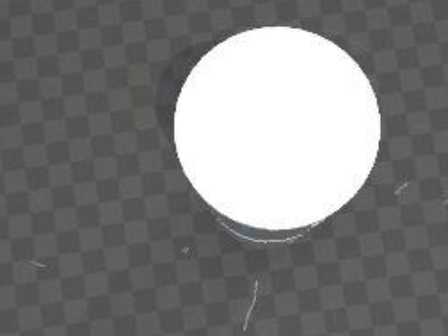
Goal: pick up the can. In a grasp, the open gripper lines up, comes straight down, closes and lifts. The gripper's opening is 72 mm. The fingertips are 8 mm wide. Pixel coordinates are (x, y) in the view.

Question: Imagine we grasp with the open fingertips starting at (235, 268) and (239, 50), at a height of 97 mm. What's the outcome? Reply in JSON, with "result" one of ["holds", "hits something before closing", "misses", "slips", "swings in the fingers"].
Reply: {"result": "holds"}
